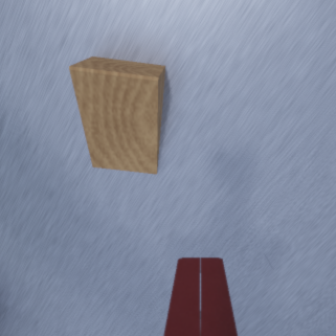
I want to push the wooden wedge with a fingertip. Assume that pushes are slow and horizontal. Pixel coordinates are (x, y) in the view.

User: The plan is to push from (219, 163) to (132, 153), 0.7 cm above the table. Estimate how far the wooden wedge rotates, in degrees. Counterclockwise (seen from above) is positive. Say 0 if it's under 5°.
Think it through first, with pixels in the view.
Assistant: In the view, it goes mostly left.
The center of mass is at (123, 108). Projected to the push's height, it's at (126, 105).
The push's line passes below the center of mass.
Pushing left, below the center of mass, turns it clockwise.
Answer: -24
